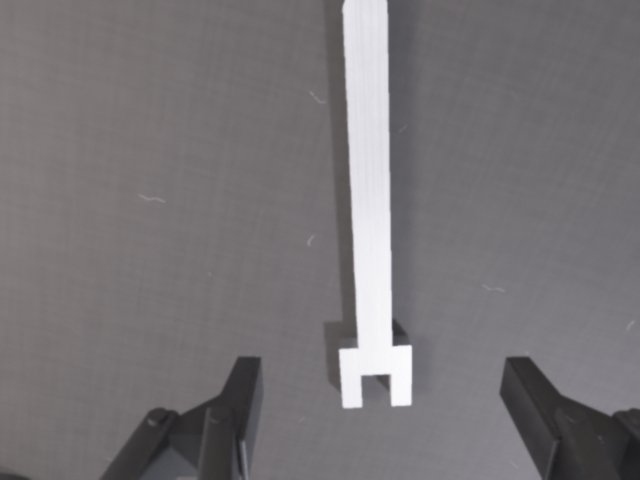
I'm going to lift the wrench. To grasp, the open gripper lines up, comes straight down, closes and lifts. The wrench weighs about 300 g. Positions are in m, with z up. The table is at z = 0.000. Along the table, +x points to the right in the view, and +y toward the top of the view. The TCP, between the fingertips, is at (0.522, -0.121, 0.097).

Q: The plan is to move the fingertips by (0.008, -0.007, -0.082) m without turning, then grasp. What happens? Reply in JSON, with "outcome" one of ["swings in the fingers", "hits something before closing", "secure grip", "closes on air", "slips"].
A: {"outcome": "closes on air"}

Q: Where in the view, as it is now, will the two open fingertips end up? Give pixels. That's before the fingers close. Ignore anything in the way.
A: (302, 272) and (455, 272)

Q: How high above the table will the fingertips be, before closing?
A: 0.015 m
